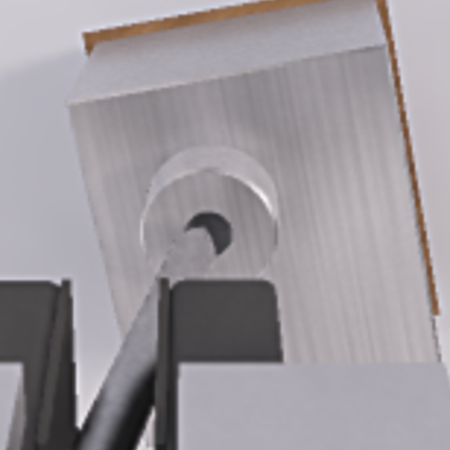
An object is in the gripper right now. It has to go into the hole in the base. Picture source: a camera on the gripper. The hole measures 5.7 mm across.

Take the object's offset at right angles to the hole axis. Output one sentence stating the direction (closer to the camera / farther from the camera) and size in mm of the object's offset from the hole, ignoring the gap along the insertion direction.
The object is 1 mm closer to the camera.
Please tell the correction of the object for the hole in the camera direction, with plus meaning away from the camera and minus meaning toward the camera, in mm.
+1 mm
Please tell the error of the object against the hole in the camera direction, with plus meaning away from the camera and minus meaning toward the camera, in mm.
-1 mm
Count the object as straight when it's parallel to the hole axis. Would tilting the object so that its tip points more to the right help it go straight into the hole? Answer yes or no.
no
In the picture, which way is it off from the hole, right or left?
left
